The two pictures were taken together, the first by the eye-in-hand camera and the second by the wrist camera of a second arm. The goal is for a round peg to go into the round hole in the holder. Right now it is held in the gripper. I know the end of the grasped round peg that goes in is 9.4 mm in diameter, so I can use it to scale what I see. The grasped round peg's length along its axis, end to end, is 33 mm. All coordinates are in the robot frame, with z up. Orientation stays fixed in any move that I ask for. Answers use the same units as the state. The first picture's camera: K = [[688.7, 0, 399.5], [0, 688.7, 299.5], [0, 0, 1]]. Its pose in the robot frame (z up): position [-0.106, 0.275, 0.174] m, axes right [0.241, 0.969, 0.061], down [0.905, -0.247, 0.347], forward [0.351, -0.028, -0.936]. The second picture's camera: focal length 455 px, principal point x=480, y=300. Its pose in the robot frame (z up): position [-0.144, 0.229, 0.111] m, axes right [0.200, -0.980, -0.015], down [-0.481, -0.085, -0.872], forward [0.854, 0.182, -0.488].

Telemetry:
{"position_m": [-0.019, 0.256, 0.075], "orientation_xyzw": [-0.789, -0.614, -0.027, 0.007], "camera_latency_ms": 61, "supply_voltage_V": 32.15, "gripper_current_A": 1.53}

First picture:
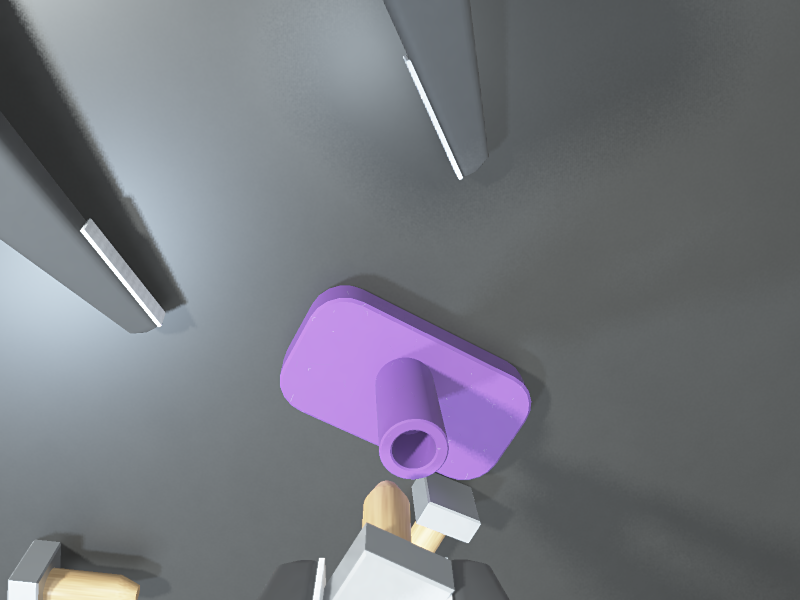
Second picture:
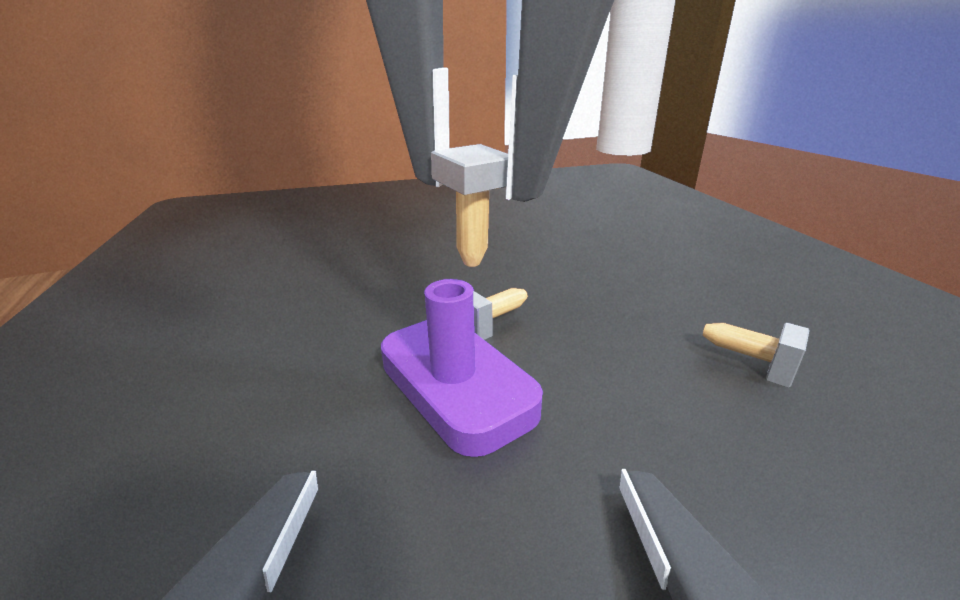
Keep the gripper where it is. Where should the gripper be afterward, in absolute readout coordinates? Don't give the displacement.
[-0.019, 0.256, 0.075]
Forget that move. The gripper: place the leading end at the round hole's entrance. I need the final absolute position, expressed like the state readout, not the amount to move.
[-0.021, 0.263, 0.066]
